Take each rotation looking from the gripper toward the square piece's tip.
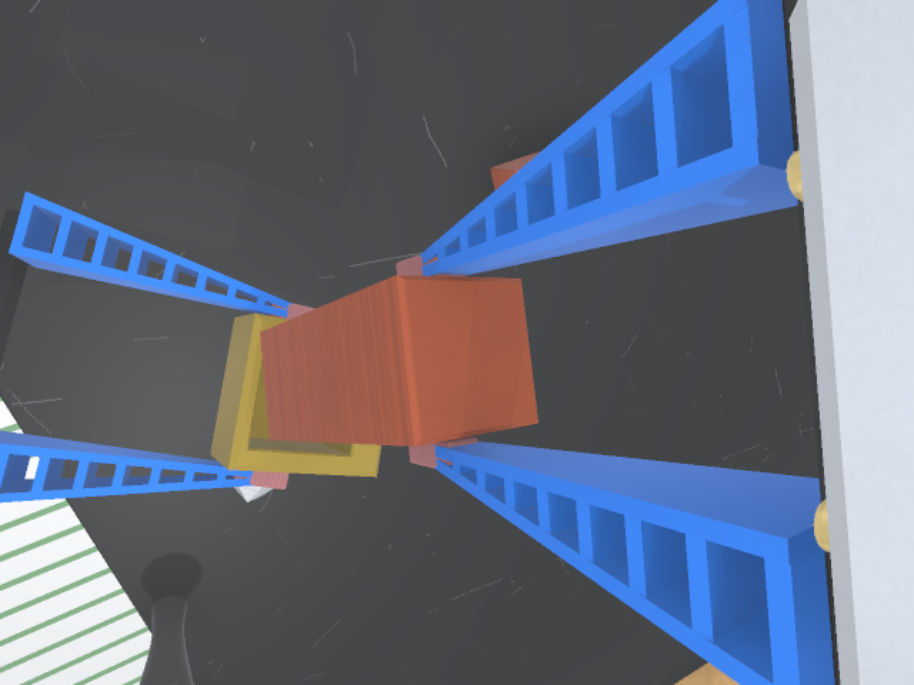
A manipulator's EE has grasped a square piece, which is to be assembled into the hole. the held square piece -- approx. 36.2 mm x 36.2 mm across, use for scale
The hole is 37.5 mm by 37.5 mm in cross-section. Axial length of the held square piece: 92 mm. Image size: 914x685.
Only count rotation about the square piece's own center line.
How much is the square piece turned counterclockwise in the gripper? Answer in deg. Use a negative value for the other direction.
-0.1
